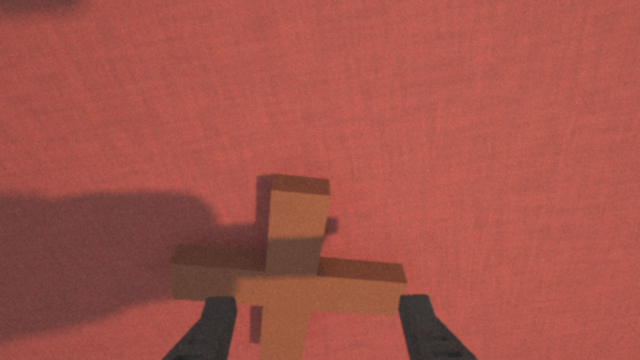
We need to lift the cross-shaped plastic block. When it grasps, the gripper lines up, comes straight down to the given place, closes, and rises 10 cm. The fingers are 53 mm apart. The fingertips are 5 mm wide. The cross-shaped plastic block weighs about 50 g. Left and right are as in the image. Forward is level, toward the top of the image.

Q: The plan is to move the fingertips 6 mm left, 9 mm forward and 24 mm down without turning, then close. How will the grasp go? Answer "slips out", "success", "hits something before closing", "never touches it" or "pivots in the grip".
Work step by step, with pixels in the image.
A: Open fingertips: (228, 235) and (371, 233)
Their height above the table: 25 mm
Way in: clear.
Between the pads: nothing. They close 12 mm short of it.
Answer: never touches it

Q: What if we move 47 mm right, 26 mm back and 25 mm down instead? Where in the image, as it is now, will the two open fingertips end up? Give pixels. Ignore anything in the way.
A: (365, 298) and (490, 296)

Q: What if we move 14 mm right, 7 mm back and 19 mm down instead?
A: (285, 275) and (423, 274)
